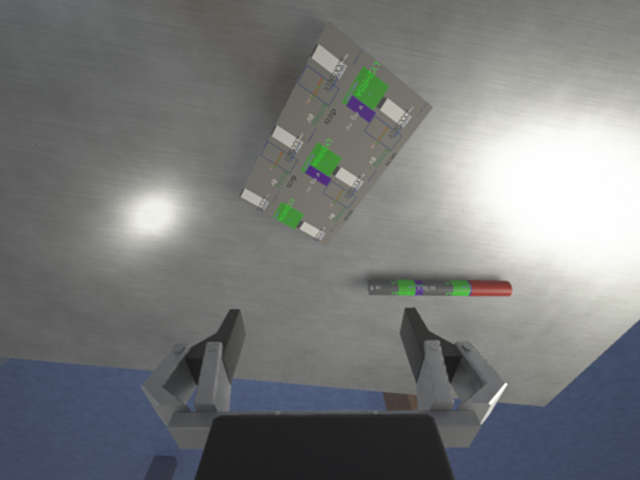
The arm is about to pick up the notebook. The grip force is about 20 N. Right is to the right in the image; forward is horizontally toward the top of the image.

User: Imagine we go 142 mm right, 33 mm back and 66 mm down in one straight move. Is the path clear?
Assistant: Yes.
